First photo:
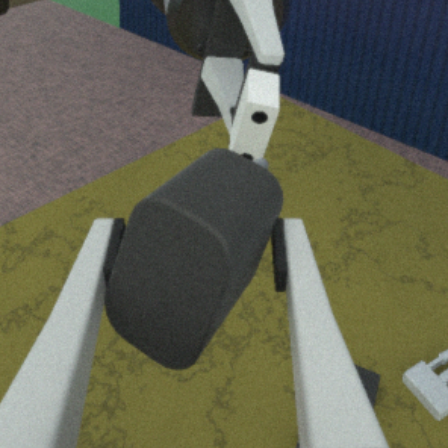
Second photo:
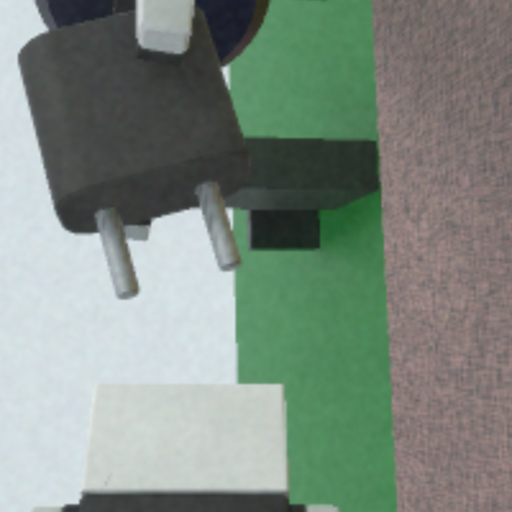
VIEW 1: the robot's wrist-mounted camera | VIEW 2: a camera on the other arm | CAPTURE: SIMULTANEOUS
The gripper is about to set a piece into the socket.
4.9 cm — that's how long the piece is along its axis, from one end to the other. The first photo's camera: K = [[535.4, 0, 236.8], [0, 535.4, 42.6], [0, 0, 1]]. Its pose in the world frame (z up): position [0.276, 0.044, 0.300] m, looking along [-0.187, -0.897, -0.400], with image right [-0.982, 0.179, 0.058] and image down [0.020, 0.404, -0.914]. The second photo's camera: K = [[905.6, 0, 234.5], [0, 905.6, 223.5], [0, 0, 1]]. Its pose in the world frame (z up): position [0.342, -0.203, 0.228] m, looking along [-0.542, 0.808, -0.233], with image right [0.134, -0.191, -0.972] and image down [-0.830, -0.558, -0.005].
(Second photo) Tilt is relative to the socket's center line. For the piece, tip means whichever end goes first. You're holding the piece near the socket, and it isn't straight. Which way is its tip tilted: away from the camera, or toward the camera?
away
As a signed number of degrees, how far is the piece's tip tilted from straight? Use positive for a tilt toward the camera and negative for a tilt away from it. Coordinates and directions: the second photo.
-25°
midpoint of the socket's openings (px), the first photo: (252, 138)
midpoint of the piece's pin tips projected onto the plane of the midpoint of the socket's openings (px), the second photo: (174, 402)
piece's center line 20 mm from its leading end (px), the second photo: (152, 182)
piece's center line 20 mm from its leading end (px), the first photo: (222, 223)
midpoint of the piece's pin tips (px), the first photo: (251, 192)
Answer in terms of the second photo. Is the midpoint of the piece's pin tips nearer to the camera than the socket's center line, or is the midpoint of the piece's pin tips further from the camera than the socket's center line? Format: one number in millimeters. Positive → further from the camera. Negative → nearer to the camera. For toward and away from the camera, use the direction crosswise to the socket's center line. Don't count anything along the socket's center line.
0.0
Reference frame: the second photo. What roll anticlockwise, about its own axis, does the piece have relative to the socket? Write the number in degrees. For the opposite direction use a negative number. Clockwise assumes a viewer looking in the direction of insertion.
-2
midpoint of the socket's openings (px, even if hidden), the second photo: (190, 402)
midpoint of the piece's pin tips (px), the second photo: (180, 282)
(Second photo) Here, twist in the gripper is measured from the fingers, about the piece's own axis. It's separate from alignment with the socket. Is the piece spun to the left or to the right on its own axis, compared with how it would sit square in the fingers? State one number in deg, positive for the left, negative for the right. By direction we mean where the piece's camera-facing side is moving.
20
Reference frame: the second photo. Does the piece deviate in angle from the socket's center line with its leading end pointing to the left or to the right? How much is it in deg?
18° right
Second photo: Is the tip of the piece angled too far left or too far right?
Too far right
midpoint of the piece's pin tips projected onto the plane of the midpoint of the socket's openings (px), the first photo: (253, 133)
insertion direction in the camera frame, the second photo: [0.00, 0.72, -0.69]
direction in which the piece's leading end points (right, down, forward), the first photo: [0.39, -0.14, 0.91]
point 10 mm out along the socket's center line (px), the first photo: (251, 160)
